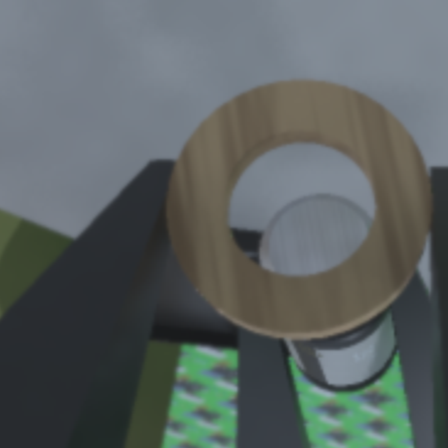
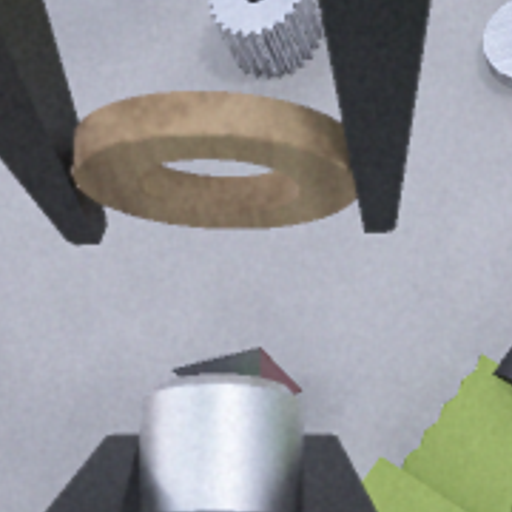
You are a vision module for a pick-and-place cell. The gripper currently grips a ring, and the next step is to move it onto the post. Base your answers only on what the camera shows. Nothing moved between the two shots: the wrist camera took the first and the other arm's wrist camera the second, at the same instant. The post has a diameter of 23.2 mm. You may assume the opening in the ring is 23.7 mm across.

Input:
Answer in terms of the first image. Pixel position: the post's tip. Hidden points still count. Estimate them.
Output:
[319, 245]
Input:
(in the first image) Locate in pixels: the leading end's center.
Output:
[302, 211]
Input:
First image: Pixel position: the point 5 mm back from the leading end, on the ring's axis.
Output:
[300, 202]
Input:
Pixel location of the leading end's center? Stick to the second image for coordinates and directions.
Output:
[218, 188]
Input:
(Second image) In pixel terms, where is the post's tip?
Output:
[223, 392]
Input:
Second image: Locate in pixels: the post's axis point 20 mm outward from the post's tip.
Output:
[225, 260]
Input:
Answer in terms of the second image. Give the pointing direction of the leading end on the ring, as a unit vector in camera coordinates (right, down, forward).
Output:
[-0.02, 0.99, -0.10]
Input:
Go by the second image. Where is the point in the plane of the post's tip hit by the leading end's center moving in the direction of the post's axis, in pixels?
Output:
[214, 383]
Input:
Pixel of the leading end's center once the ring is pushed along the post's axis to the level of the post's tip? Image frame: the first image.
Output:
[319, 269]
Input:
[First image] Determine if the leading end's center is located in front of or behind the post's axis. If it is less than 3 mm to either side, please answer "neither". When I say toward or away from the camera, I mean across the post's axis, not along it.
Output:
In front
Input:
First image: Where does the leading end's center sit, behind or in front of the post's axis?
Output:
In front
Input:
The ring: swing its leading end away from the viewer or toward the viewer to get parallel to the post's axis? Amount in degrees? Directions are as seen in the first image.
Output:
6 degrees toward
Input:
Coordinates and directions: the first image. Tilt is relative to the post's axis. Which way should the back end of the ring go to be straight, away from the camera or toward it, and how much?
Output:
Away from the camera, 6 degrees.
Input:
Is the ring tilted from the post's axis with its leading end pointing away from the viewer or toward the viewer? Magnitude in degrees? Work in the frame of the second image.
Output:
6 degrees away
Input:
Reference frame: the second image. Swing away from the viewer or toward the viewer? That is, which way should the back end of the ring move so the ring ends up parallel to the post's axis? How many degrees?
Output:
6 degrees away
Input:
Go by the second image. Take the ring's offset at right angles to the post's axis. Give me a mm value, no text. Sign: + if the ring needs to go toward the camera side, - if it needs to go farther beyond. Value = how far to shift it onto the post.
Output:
-5
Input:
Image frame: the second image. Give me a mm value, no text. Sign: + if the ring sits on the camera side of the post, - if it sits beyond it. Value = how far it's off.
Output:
5
